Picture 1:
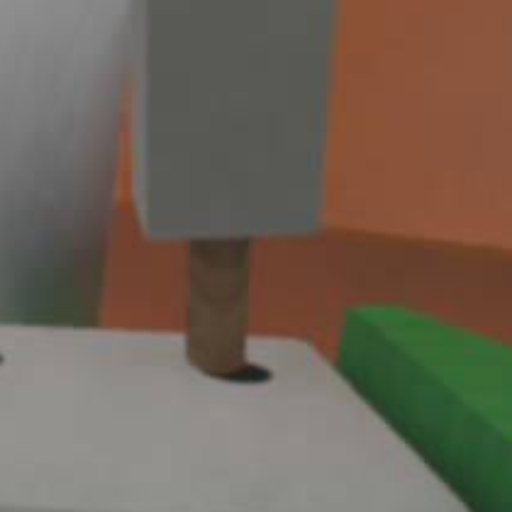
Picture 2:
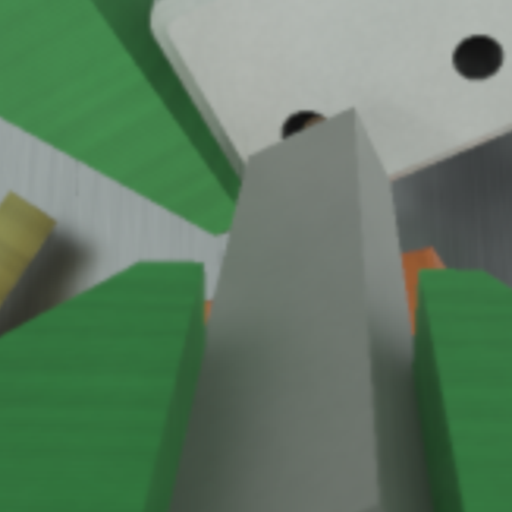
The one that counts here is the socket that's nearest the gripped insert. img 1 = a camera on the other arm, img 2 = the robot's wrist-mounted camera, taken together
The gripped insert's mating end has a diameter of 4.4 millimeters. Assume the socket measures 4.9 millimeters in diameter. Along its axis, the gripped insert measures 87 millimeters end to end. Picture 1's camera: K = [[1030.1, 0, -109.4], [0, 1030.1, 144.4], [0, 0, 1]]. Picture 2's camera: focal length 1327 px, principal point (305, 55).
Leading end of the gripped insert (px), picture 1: (215, 358)
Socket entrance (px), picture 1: (234, 371)
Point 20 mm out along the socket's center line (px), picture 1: (252, 107)
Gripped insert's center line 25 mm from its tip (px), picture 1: (224, 43)
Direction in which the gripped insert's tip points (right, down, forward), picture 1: [0.09, 0.92, 0.37]
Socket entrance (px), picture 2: (306, 132)
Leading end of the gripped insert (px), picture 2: (320, 136)
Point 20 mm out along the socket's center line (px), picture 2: (309, 237)
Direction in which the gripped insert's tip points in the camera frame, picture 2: [0.02, -0.18, 0.98]
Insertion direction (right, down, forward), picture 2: [-0.01, -0.44, 0.90]
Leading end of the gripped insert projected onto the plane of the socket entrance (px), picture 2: (320, 133)
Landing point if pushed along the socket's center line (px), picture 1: (214, 366)
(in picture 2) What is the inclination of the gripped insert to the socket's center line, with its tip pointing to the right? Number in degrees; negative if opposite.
1
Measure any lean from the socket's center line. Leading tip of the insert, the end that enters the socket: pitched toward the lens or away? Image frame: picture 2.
Away
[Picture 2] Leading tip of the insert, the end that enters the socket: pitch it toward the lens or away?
Toward the lens
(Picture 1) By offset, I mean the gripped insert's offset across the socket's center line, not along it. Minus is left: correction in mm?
1 mm
